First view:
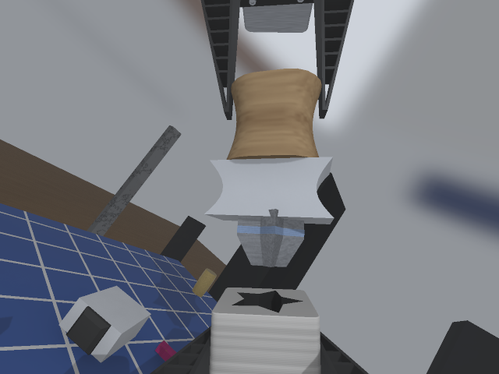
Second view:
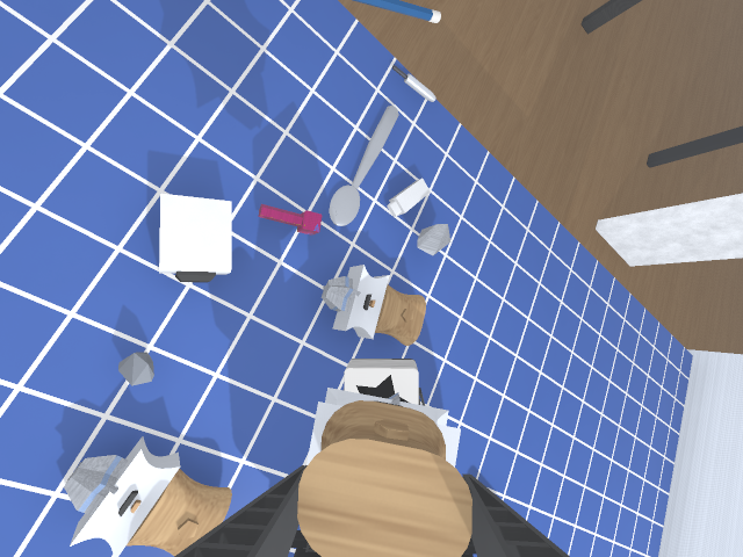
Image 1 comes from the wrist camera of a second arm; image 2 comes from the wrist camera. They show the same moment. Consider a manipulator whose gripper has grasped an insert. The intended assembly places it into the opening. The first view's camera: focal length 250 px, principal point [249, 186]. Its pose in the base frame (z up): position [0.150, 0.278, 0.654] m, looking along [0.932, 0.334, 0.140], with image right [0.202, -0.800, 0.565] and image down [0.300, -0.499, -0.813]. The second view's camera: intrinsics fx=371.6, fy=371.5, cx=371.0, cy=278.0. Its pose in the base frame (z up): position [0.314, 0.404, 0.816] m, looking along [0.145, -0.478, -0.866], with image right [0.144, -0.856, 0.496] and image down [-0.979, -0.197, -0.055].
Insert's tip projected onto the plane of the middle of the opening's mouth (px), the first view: [267, 299]
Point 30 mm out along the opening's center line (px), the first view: [265, 233]
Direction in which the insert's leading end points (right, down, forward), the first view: [-0.06, 0.97, -0.23]

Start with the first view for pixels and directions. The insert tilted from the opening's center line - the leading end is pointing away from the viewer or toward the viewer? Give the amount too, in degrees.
5 degrees toward
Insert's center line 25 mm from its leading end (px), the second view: [382, 429]
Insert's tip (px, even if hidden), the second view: [382, 414]
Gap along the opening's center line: 15.4 mm
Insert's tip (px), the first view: [267, 265]
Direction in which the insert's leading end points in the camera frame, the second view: [0.02, 0.08, 1.00]
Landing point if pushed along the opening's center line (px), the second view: [383, 404]
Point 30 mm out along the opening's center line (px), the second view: [379, 424]
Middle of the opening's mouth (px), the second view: [381, 404]

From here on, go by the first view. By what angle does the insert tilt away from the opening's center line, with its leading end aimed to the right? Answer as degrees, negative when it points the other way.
-2

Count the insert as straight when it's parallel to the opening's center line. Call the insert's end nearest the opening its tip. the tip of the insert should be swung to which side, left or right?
right
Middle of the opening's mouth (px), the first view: [265, 299]
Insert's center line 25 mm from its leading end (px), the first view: [270, 212]

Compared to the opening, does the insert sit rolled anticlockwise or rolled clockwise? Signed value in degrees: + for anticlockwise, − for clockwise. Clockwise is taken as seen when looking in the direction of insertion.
-10
